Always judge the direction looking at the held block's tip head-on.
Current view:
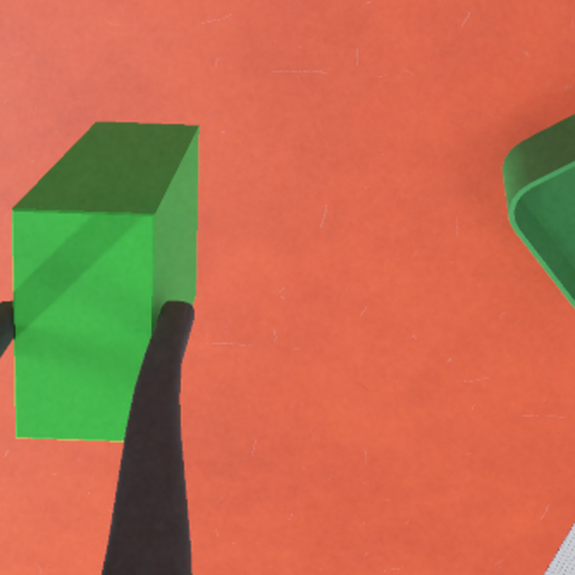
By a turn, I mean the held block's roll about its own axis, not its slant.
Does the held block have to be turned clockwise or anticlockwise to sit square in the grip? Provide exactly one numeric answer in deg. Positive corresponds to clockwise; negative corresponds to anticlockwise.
2
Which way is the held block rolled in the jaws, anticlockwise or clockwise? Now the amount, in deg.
2 degrees anticlockwise
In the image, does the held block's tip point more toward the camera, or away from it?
Away
